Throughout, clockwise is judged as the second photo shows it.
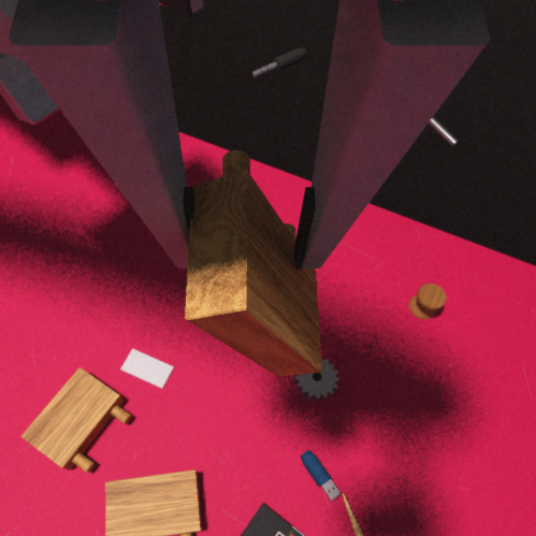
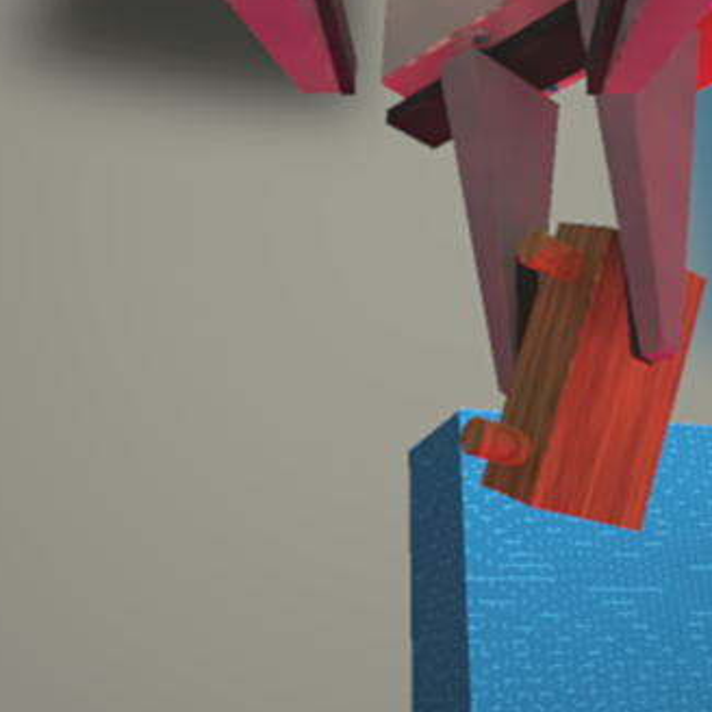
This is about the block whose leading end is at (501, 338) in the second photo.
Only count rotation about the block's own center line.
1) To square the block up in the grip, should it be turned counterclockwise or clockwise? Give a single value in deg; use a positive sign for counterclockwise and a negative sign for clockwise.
24
